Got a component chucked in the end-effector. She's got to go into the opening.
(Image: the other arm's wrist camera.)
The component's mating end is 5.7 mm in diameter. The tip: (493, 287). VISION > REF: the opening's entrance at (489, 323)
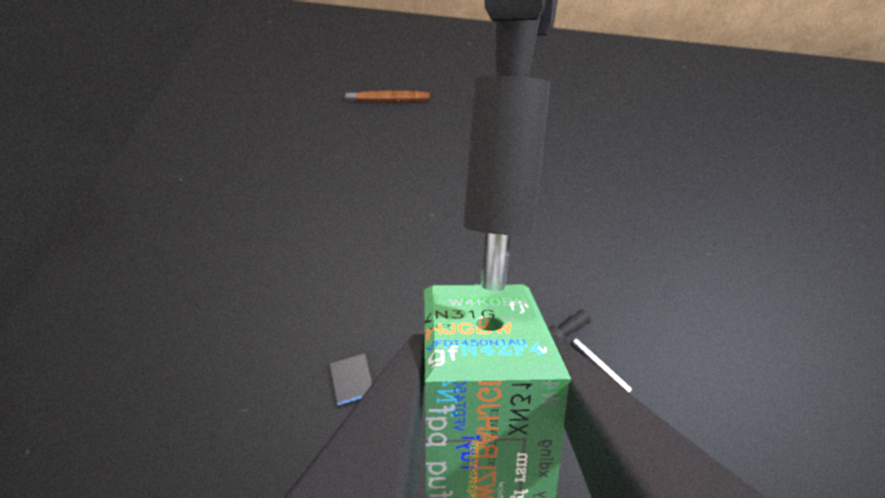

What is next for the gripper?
Swing the component's rear end 2° left and 10° toward the camera, pivoting on its tip. Shift the component 1.5 mm toward the camera. Then slide it straight in.
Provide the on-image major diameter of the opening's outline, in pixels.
27
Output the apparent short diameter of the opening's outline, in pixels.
14
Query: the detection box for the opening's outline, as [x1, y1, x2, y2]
[475, 316, 502, 330]
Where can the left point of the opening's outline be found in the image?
(475, 322)
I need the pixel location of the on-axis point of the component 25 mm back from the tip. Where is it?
(502, 180)
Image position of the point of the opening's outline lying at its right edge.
(502, 324)
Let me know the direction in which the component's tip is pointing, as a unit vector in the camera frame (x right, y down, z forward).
[-0.06, 0.97, 0.22]
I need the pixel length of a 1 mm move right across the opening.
4.2
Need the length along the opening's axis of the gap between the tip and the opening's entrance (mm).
8.7
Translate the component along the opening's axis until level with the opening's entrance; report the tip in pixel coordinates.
(491, 320)
